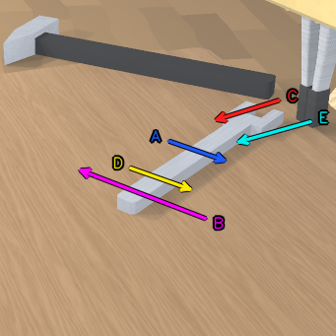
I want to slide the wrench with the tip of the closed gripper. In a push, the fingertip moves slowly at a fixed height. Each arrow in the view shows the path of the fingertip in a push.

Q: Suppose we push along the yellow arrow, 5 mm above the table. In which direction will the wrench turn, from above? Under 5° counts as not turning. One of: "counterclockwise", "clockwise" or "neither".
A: counterclockwise
